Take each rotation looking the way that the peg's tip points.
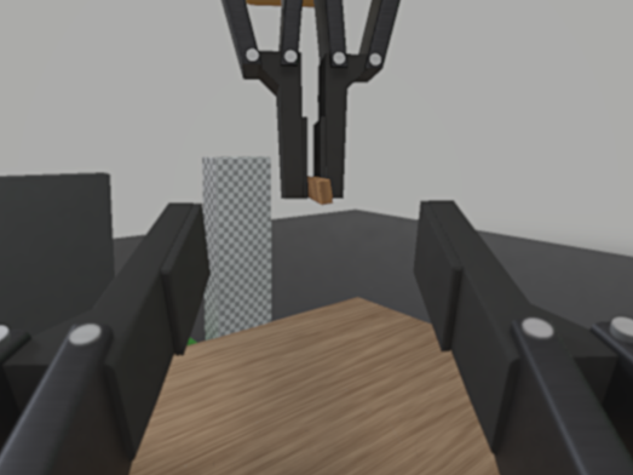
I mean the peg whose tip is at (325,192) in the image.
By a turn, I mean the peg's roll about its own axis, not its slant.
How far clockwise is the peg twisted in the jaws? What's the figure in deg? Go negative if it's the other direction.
9
